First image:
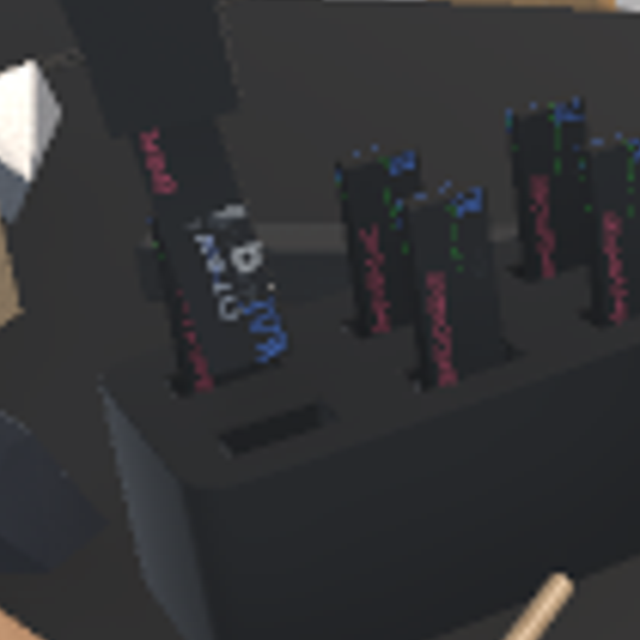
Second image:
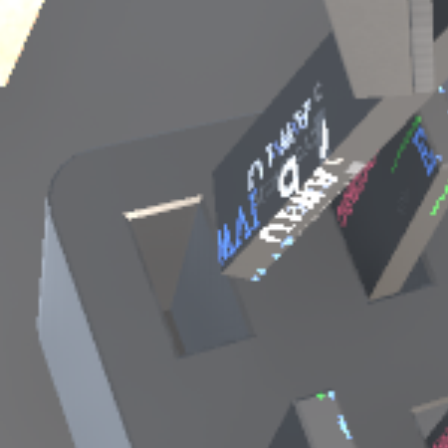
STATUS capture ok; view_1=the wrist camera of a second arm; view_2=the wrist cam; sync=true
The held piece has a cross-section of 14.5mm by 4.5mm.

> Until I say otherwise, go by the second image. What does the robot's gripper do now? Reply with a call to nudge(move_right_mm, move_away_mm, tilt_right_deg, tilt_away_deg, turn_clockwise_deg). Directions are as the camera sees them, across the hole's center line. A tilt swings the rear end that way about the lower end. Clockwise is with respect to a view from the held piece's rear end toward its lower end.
nudge(-3.2, -3.0, -16, -14, -17)
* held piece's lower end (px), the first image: (253, 363)
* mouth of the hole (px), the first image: (276, 426)
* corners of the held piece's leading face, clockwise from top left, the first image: (214, 375), (292, 349), (292, 352), (213, 378)
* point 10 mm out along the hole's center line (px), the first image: (267, 373)
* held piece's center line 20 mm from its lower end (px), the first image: (214, 250)
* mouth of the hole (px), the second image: (189, 275)
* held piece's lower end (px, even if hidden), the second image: (232, 227)
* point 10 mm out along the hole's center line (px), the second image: (199, 242)
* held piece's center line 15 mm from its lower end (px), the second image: (292, 159)
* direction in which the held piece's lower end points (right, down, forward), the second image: [-0.61, 0.51, 0.60]
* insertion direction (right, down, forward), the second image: [-0.35, 0.41, 0.84]
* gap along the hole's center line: 10.3 mm
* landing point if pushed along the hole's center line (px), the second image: (221, 261)
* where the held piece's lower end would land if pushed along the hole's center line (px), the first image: (262, 417)
